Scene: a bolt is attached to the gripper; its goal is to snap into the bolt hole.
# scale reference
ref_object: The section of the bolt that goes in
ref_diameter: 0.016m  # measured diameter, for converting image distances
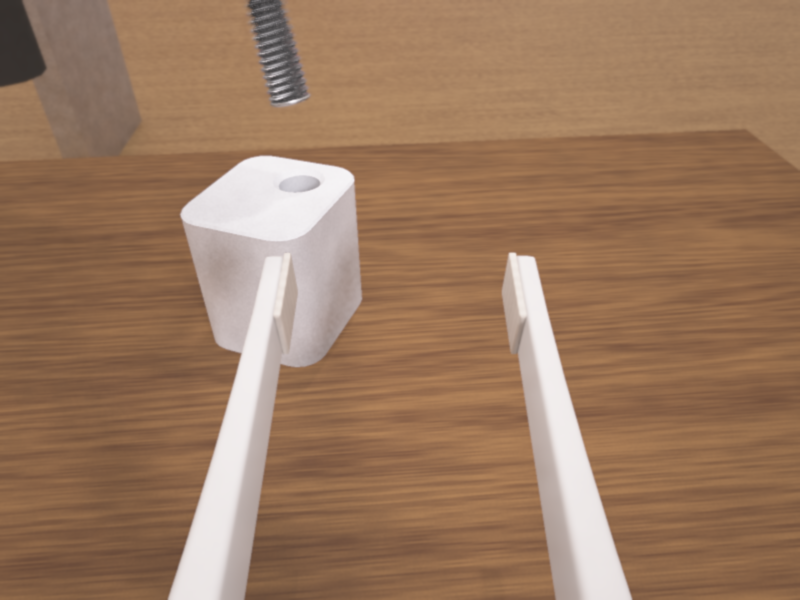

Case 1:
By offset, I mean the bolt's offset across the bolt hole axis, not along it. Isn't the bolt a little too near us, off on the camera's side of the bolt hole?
No
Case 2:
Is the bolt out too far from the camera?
Yes
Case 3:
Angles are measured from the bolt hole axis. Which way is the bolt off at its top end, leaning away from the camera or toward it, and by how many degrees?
Away from the camera, 10°
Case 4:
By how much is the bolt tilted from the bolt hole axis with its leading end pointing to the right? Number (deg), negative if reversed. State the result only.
8
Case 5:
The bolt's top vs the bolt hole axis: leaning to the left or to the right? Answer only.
left
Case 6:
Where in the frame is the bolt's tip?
[290, 101]
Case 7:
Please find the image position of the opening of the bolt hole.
[299, 180]
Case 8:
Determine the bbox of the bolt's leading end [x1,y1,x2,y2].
[271, 96, 309, 106]
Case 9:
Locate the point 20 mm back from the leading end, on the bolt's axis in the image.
[275, 44]
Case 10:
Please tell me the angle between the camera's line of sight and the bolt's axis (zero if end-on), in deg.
80
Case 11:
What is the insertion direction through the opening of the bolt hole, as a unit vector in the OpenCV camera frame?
[0.01, 0.78, 0.62]
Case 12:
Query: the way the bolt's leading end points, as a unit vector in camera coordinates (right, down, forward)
[0.18, 0.85, 0.49]
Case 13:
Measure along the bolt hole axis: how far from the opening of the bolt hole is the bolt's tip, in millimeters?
31 mm
